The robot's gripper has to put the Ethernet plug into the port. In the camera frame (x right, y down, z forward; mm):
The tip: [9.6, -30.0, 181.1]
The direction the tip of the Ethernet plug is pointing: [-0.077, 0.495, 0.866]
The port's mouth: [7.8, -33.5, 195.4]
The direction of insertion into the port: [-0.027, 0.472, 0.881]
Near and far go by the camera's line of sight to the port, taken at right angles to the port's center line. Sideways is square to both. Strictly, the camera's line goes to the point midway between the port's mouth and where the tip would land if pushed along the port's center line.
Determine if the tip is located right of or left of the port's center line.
right
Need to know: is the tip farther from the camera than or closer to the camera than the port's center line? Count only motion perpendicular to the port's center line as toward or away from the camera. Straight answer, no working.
closer
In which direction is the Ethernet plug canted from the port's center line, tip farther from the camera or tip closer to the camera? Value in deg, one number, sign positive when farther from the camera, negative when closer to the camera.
-2
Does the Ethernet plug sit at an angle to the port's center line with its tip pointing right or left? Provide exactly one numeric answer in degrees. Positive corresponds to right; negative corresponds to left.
-3
